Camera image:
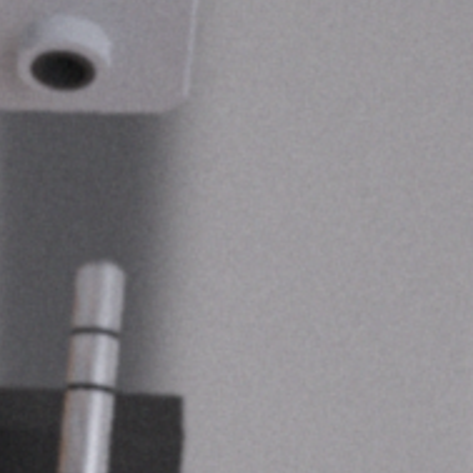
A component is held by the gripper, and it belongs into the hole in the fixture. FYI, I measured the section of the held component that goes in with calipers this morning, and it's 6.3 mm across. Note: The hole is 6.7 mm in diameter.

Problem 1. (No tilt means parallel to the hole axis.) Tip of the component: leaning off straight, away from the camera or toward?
Toward
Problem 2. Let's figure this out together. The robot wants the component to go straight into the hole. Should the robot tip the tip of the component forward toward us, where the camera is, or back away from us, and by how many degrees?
Back away from us, 5.1 degrees.
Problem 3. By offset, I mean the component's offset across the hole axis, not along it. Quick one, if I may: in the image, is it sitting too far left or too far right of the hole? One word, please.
right
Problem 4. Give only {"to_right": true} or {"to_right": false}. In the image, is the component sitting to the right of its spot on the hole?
{"to_right": true}
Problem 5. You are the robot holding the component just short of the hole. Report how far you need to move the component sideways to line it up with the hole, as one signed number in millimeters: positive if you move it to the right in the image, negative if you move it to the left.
-7.2 mm
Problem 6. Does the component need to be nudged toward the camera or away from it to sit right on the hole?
Away from it
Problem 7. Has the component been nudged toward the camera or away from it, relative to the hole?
Toward it
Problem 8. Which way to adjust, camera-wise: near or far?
Far.
